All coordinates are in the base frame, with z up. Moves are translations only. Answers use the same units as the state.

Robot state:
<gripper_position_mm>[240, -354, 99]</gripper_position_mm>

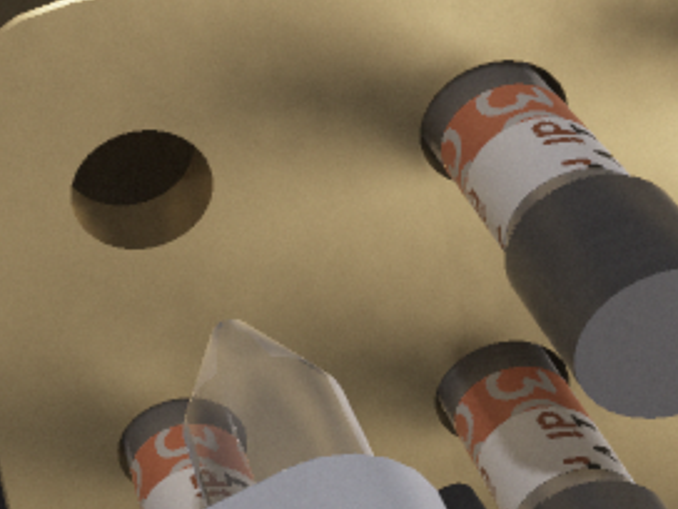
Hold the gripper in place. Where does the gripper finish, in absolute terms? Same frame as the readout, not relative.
[240, -354, 99]
